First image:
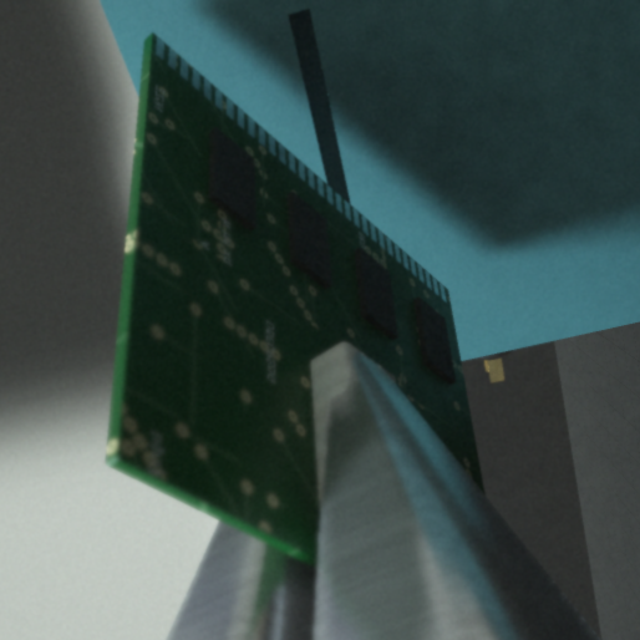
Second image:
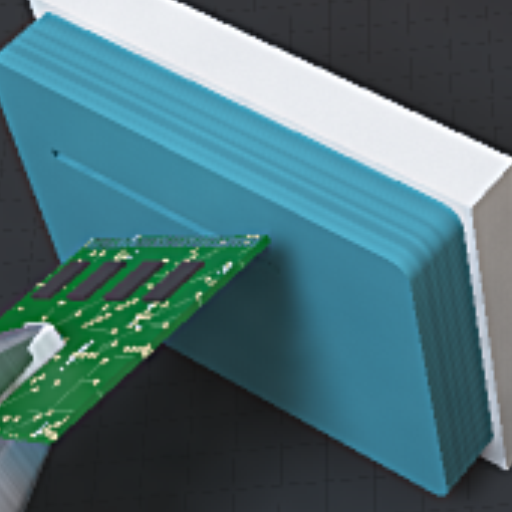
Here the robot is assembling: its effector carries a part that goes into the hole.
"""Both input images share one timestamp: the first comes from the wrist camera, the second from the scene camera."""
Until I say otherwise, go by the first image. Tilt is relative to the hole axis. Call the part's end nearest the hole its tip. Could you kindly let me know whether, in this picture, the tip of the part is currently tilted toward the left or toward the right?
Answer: The tip is tilted toward the right.
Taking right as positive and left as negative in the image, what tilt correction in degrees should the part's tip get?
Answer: -4°
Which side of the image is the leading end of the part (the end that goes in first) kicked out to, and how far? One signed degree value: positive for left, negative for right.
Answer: -4°
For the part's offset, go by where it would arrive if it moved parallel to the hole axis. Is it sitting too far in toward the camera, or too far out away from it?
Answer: Too far in toward the camera
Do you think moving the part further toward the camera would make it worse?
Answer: Yes
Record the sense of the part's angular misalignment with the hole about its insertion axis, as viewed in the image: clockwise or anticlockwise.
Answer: anticlockwise
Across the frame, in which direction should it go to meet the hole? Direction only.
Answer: right
